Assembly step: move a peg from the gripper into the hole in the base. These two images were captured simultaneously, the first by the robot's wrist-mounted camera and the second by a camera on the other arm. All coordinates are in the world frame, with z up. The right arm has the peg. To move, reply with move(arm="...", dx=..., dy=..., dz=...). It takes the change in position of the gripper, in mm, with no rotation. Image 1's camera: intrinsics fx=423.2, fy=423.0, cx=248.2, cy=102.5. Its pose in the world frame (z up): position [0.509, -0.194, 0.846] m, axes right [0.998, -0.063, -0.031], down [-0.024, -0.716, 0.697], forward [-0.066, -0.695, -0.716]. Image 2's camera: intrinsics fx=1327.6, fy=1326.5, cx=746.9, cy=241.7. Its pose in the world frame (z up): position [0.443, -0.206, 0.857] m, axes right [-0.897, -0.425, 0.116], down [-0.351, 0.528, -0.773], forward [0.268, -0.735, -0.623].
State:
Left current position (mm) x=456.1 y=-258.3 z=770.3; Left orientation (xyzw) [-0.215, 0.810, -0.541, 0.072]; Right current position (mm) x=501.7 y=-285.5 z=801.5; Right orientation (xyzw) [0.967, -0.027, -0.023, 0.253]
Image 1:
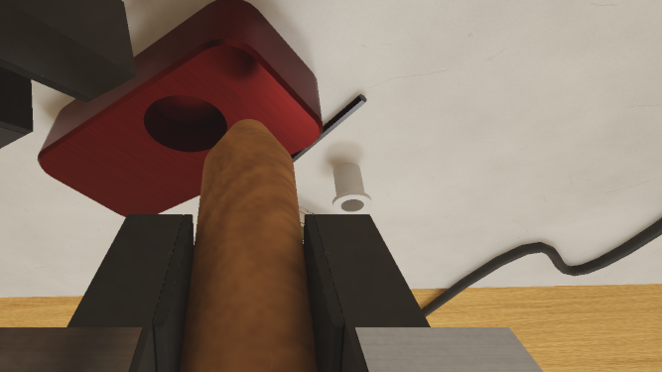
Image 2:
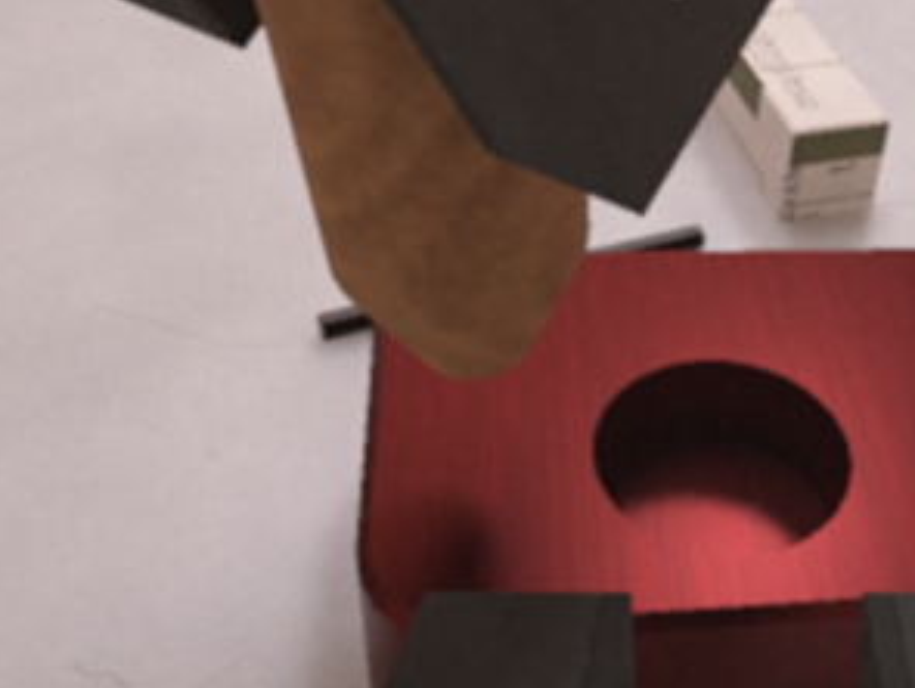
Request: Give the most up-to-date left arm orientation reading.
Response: [-0.215, 0.810, -0.541, 0.072]
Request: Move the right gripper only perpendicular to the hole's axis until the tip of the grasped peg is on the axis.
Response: move(arm="right", dx=-23.6, dy=-13.1, dz=0.0)
